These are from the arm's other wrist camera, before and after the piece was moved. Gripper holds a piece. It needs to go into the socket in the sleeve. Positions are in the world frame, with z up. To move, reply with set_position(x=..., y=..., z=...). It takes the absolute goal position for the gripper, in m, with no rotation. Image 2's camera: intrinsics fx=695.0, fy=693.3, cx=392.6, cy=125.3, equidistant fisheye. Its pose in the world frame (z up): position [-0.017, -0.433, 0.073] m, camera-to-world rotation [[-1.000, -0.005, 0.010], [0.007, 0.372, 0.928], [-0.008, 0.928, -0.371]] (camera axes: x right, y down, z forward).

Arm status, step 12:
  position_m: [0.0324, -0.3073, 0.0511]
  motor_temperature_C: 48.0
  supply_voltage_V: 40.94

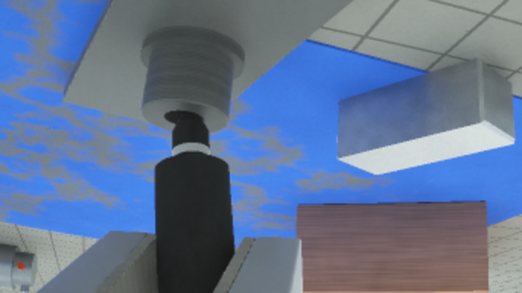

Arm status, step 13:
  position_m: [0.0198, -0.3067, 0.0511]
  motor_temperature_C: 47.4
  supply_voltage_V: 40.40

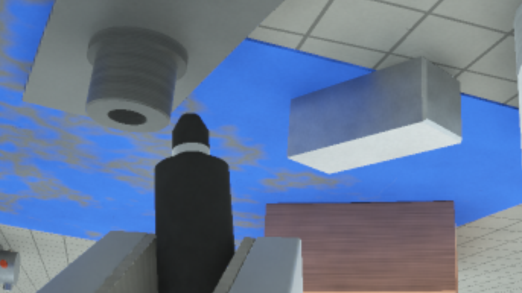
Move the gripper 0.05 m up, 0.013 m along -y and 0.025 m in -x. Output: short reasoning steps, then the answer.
Now at [0.0198, -0.3067, 0.0511]
Move by [-0.0250, -0.0130, 0.0500]
x: 0.0198 - 0.0250 = -0.0052
y: -0.3067 - 0.0130 = -0.3197
z: 0.0511 + 0.0500 = 0.1011
=> set_position(x=-0.0052, y=-0.3197, z=0.1011)
